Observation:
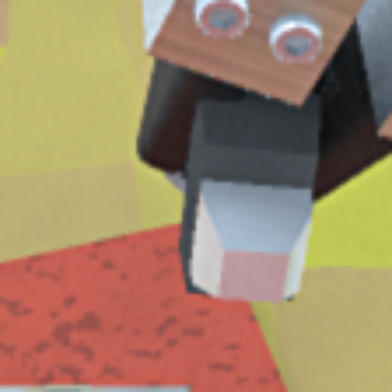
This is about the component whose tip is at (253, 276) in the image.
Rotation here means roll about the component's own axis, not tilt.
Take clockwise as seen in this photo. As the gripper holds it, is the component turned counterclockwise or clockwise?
Counterclockwise
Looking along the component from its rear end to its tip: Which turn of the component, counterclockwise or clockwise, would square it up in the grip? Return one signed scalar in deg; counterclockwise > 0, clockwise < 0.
18
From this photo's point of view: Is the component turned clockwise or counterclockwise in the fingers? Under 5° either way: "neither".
Counterclockwise
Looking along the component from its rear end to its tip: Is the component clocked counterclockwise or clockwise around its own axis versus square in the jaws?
Clockwise
